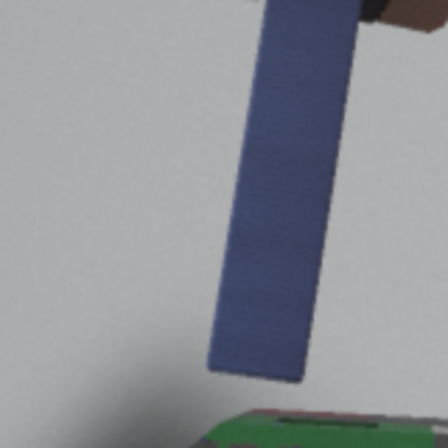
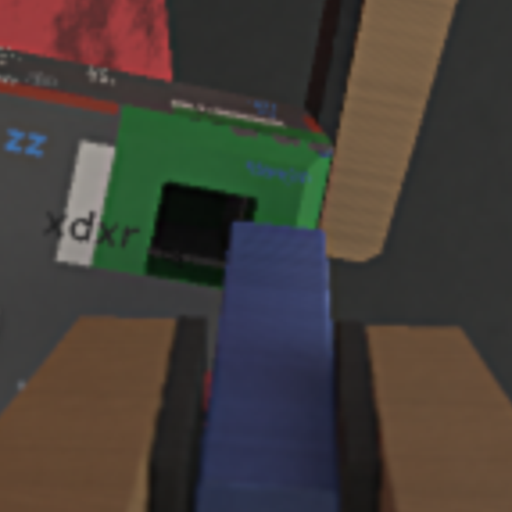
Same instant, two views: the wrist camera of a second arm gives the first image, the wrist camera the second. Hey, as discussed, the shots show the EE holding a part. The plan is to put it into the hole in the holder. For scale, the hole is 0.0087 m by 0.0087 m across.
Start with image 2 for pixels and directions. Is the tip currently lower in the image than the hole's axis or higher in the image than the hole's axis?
lower
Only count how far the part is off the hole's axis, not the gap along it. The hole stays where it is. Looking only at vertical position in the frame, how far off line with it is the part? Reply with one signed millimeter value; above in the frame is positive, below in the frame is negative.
-2.5 mm
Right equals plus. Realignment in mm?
-6.3 mm
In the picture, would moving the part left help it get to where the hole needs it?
Yes
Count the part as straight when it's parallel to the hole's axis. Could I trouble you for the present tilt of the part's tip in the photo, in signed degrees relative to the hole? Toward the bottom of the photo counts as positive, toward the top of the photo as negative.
-3°
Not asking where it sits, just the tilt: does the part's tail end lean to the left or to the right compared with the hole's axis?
left
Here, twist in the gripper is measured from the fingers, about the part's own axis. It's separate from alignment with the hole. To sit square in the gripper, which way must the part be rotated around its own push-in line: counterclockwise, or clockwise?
It must be rotated counterclockwise, by 4 degrees.
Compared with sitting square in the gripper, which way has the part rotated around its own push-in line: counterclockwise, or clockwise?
It has rotated clockwise, by 4 degrees.
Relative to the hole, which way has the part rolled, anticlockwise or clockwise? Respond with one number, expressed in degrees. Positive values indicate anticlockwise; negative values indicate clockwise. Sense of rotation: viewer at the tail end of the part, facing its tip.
6
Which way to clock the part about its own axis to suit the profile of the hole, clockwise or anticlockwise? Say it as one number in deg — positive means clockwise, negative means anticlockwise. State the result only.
6
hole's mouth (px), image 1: (327, 422)
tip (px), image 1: (254, 376)
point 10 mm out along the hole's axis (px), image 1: (334, 308)
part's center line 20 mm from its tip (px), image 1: (289, 156)
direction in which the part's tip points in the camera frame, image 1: [-0.14, 0.98, -0.13]
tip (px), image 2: (274, 270)
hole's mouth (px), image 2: (201, 236)
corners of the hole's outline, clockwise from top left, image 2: (163, 180), (258, 198), (238, 291), (143, 274)
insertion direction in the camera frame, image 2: [-0.16, -0.08, 0.98]
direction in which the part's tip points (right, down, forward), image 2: [-0.06, -0.14, 0.99]
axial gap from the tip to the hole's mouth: 3.6 mm
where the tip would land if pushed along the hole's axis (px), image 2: (270, 261)
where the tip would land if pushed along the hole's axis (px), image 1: (251, 417)
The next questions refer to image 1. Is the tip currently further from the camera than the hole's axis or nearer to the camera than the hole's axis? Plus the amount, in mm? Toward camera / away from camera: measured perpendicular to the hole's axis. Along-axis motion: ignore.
1.6 mm further
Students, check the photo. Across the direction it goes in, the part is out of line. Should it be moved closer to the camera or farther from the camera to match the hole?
Closer
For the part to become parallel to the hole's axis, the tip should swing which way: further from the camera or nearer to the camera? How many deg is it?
4° further
